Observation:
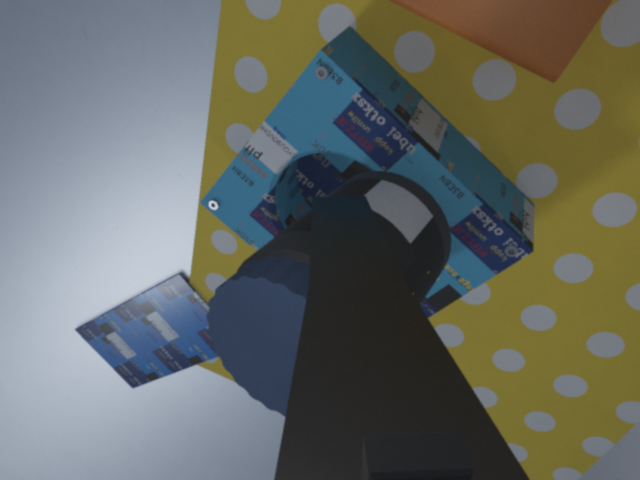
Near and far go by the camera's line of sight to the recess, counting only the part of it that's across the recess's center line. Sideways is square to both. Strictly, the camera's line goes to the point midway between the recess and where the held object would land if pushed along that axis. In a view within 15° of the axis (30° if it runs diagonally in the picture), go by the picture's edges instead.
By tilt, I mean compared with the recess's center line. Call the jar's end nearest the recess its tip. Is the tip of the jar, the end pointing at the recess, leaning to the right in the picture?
Yes

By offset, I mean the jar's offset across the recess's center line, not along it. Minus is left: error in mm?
23.9 mm

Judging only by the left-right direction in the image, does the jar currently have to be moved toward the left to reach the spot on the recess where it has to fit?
Yes

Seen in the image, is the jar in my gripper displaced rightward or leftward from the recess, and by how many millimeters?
Rightward, 23.9 mm
